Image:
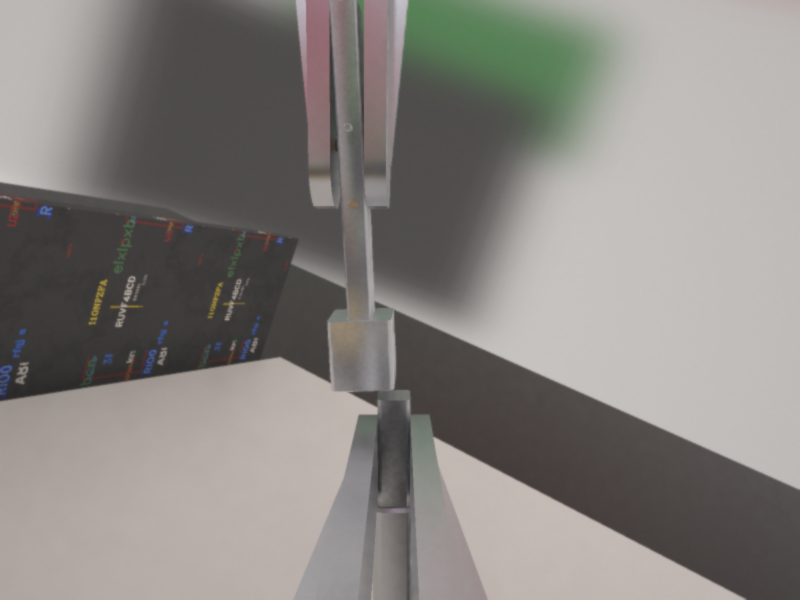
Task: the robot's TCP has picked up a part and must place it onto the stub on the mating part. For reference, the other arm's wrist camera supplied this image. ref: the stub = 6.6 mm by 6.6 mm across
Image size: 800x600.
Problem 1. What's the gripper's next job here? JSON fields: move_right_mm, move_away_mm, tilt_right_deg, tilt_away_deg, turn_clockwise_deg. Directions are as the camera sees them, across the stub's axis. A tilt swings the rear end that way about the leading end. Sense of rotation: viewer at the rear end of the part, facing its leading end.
{"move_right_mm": 5.9, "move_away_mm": -2.9, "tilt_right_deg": 2, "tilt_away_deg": 1, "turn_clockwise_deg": -2}
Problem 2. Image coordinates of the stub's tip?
(393, 394)
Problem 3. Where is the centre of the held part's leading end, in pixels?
(365, 382)
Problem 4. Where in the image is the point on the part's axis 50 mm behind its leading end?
(352, 135)
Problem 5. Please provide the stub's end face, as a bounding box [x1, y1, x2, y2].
[377, 389, 410, 400]
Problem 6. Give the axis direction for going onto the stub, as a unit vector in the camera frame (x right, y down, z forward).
[0.00, 0.99, 0.17]
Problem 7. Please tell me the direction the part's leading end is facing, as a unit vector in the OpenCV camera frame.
[0.04, 0.98, 0.18]
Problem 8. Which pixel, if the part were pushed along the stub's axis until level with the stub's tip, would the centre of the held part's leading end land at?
(365, 390)
